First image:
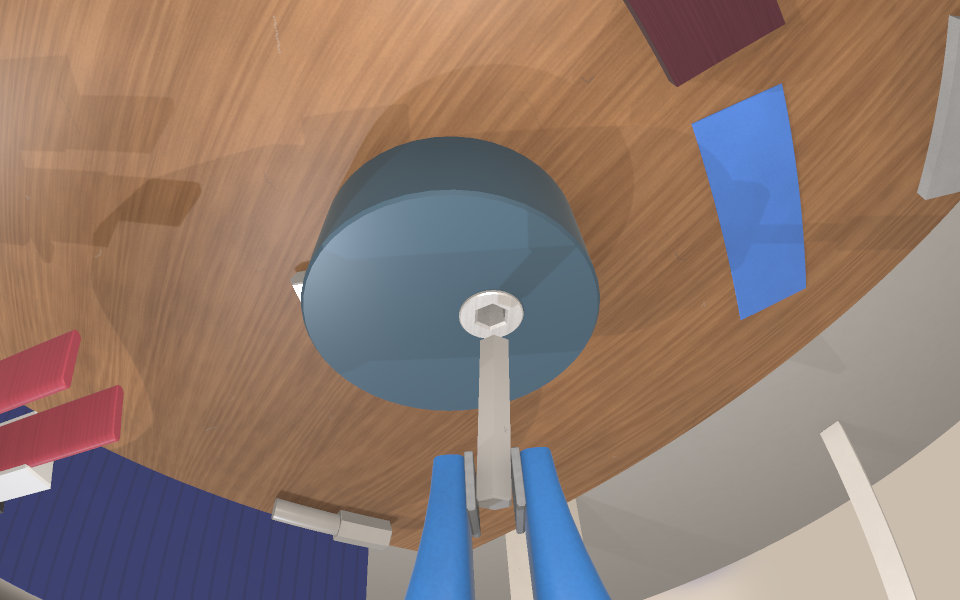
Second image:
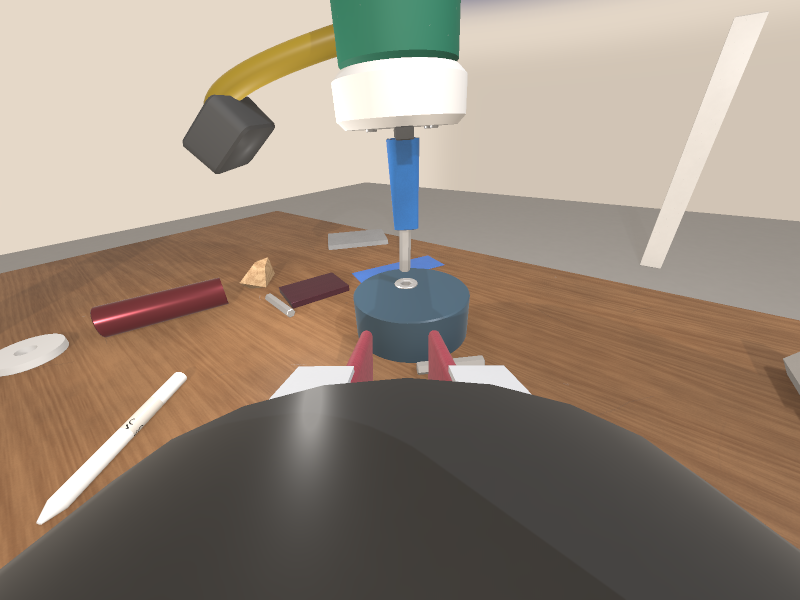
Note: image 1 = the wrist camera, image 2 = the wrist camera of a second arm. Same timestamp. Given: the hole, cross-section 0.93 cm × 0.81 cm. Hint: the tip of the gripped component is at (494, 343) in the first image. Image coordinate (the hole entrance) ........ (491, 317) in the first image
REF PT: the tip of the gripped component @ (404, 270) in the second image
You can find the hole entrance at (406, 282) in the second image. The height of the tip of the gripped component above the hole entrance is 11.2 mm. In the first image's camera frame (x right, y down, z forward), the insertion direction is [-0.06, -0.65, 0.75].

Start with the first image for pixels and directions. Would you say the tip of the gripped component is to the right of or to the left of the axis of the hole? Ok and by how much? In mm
right, 0.1 mm

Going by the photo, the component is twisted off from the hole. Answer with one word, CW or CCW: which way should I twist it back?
CW

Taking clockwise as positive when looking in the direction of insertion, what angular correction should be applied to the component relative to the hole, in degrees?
7°

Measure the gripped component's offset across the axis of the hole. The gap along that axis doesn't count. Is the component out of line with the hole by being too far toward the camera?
Yes

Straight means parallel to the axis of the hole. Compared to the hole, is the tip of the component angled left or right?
Right.

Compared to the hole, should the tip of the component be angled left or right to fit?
Left.

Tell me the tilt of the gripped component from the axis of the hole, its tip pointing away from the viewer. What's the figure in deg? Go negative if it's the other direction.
-2

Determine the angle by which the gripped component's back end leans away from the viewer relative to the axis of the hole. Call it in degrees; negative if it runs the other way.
+2

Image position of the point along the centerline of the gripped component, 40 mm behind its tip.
(494, 478)

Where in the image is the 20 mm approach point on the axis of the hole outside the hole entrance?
(496, 370)

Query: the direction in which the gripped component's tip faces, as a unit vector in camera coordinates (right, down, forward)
[0.02, -0.69, 0.73]

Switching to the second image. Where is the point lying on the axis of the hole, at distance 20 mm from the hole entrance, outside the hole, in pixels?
(405, 259)

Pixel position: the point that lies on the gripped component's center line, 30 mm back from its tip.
(405, 234)

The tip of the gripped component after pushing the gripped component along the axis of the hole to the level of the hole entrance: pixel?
(405, 282)

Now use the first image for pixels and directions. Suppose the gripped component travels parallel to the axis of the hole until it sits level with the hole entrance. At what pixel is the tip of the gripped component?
(491, 315)
